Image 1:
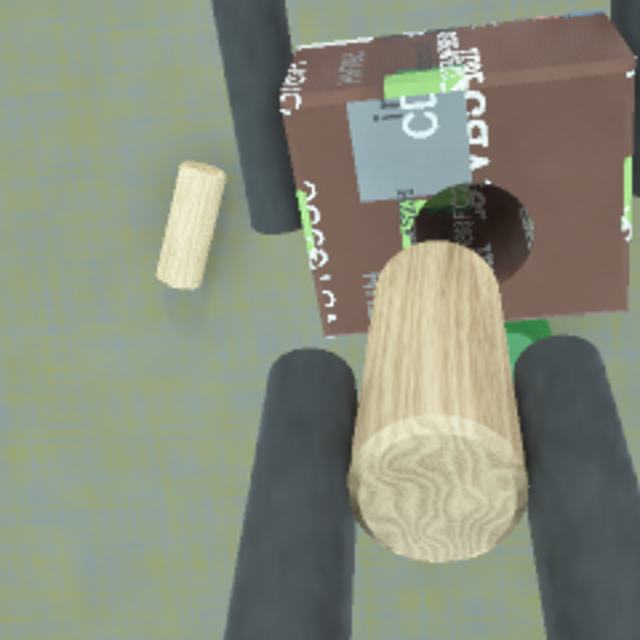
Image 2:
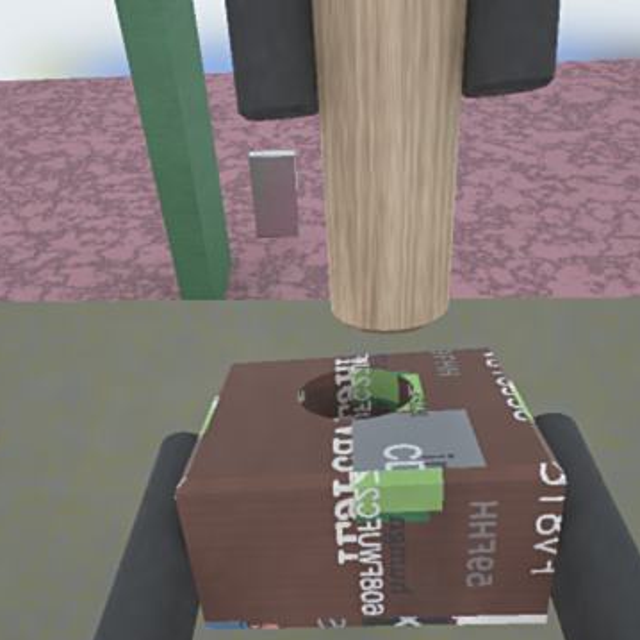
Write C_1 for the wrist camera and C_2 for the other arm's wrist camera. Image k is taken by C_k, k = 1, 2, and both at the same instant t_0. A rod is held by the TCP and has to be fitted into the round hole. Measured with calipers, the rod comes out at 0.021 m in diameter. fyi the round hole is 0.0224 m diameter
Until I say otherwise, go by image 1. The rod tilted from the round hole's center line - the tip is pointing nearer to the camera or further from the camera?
further

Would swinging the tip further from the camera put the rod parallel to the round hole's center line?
no

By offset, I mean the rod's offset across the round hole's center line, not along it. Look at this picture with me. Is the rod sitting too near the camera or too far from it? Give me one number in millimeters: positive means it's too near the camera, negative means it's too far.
-2 mm

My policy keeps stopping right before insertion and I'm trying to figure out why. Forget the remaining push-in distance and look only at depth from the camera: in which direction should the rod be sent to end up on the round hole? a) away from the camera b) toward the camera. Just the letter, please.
b
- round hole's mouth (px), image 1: (471, 238)
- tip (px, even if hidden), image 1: (436, 295)
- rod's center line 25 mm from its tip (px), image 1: (436, 367)
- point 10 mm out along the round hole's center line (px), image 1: (474, 266)
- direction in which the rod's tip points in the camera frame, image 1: [0.06, -0.44, 0.90]
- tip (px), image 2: (389, 310)
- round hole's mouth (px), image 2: (355, 392)
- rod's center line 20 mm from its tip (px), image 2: (388, 198)
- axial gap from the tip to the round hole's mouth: 15 mm
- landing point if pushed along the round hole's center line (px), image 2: (390, 385)
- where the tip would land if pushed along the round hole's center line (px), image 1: (434, 252)
